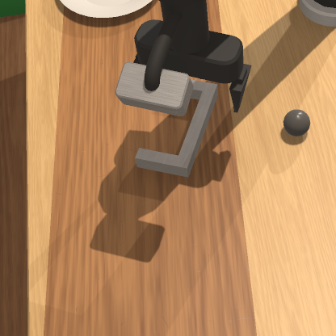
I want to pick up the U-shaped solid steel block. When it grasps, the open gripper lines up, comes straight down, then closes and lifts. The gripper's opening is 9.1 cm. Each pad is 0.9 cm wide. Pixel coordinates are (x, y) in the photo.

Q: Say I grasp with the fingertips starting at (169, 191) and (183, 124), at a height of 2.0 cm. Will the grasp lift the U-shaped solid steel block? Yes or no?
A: No
